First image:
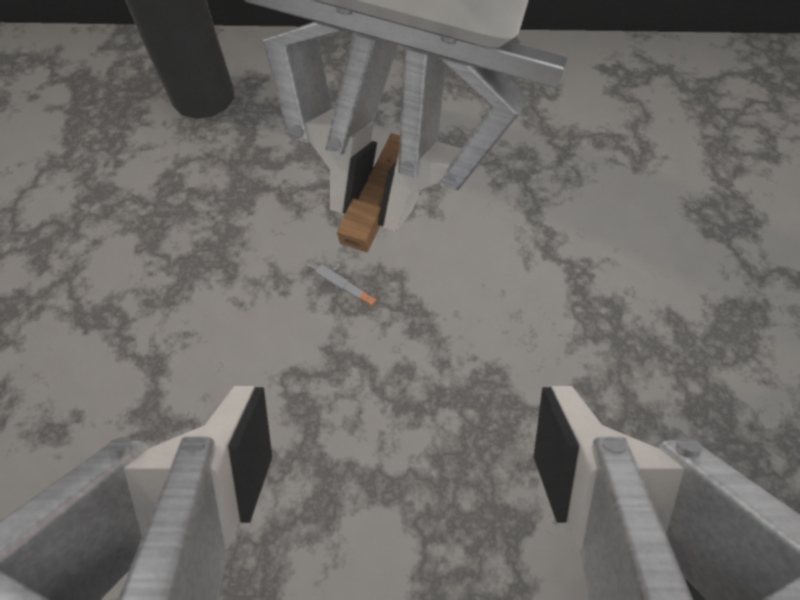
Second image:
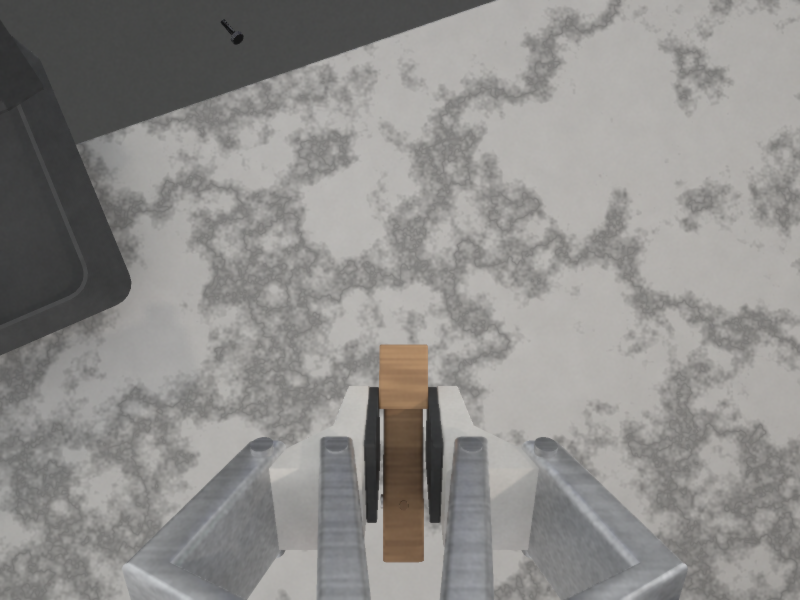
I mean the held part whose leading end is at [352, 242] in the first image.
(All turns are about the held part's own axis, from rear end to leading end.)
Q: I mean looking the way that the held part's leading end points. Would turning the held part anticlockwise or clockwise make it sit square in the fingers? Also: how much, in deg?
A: anticlockwise, 1.9°
